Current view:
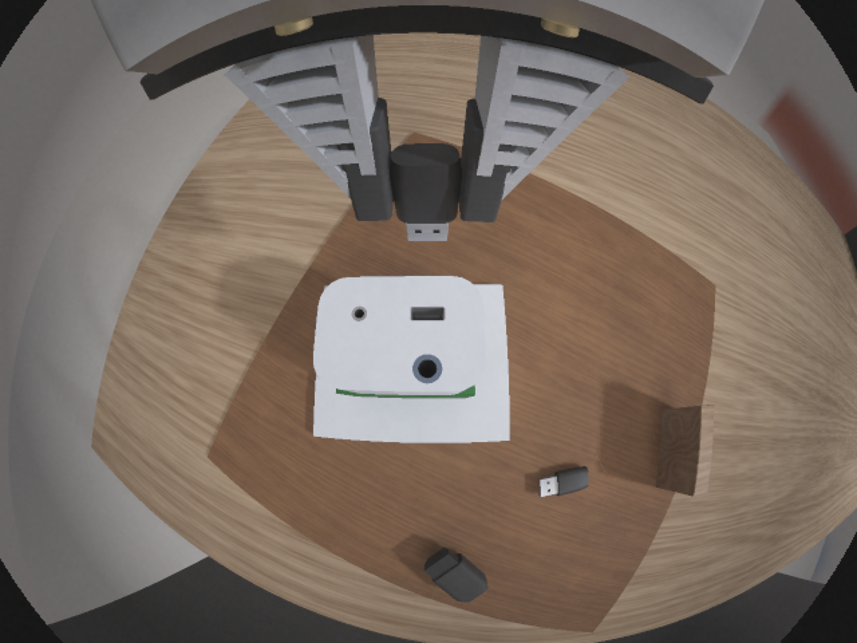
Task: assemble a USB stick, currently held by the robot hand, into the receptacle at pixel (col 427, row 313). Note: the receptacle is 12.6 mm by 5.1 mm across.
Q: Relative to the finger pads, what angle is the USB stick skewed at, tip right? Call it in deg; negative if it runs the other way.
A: 1

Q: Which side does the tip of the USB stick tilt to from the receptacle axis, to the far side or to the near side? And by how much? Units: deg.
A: 0°

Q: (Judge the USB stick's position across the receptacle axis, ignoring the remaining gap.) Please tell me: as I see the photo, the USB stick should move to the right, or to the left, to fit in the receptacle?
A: To the left

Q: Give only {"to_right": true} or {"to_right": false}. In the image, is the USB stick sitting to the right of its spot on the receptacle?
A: {"to_right": true}

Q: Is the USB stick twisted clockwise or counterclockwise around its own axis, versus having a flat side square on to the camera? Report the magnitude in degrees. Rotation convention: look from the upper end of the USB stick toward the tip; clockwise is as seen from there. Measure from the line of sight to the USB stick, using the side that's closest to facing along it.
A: clockwise, 1°

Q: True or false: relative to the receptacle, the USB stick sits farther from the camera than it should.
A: True

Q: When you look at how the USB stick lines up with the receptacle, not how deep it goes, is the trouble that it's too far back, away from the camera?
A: Yes
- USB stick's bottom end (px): (427, 235)
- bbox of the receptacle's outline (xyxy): [411, 307, 444, 320]
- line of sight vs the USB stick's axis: 32°
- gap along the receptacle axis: 30.7 mm
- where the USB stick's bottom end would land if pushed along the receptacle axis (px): (428, 276)
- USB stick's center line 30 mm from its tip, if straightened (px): (425, 166)
